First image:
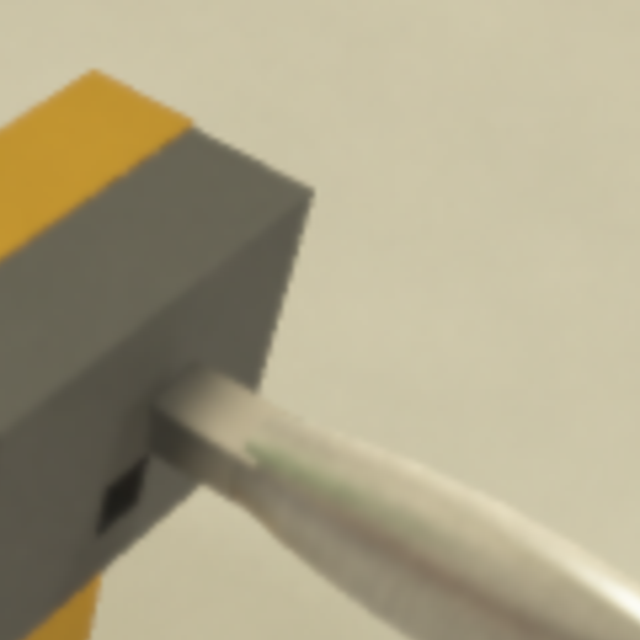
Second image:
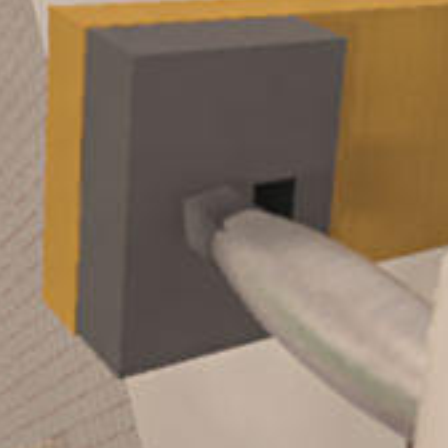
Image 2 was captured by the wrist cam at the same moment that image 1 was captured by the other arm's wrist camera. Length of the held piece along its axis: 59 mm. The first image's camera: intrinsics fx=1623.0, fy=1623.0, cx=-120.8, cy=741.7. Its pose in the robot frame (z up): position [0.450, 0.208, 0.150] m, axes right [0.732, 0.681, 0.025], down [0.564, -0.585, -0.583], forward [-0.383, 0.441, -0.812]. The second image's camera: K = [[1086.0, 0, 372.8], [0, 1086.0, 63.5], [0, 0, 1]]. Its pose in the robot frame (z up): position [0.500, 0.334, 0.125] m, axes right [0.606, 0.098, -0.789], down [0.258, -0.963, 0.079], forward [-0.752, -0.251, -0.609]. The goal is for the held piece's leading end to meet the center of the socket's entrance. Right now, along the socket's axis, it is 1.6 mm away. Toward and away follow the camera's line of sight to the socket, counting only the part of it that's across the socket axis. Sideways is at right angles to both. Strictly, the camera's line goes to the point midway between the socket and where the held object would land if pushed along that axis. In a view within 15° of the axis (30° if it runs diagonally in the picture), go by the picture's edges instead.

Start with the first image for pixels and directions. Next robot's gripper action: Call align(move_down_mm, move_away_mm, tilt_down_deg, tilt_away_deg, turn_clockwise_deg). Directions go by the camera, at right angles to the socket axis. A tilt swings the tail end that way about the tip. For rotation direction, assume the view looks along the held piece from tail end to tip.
align(7.4, 6.2, 1, 0, 9)
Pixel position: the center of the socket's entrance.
[122, 496]
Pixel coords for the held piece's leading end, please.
[169, 405]
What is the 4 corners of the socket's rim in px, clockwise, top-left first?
[104, 489], [149, 452], [138, 503], [95, 539]
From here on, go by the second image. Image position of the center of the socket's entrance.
[273, 203]
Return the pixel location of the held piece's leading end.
[206, 213]
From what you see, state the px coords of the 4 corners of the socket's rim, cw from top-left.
[254, 184], [296, 177], [292, 222], [250, 230]
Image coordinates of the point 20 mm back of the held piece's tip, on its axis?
[310, 291]
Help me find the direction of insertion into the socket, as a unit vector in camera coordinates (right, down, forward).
[-0.61, -0.26, 0.75]
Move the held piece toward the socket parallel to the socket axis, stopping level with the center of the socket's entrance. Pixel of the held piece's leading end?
[198, 207]
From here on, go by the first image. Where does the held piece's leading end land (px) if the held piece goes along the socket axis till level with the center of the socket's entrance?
[151, 394]
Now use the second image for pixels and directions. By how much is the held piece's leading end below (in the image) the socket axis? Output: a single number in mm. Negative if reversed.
5
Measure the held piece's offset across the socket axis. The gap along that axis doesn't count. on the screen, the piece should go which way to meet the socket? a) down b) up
b
